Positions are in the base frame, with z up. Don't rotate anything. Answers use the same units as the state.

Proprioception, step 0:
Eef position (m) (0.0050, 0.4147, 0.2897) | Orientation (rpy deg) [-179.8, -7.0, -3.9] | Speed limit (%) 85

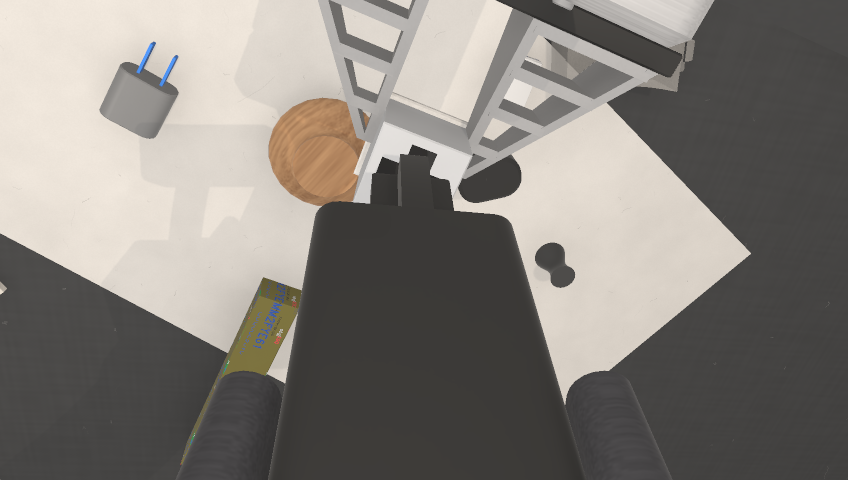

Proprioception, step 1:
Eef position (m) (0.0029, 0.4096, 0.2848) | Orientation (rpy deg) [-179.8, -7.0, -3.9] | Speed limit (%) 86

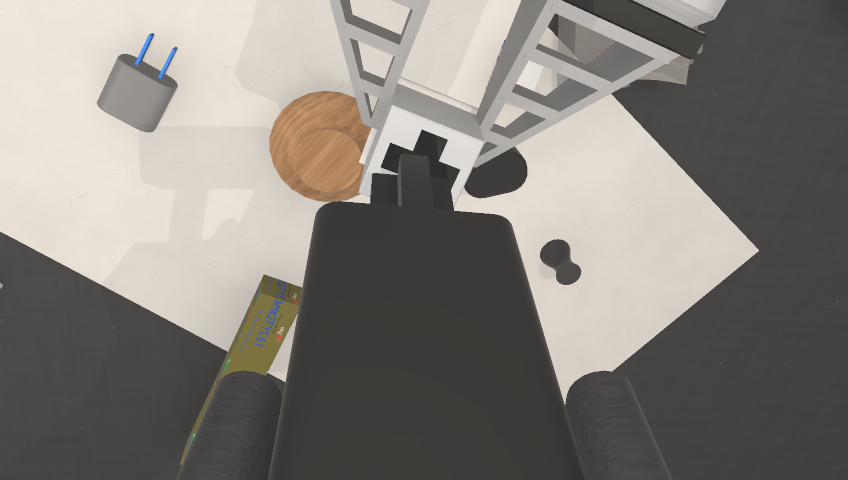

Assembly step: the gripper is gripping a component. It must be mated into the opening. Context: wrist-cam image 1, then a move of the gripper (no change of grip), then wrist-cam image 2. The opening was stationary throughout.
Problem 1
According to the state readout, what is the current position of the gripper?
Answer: (0.0029, 0.4096, 0.2848)
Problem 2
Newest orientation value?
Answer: [-179.8, -7.0, -3.9]
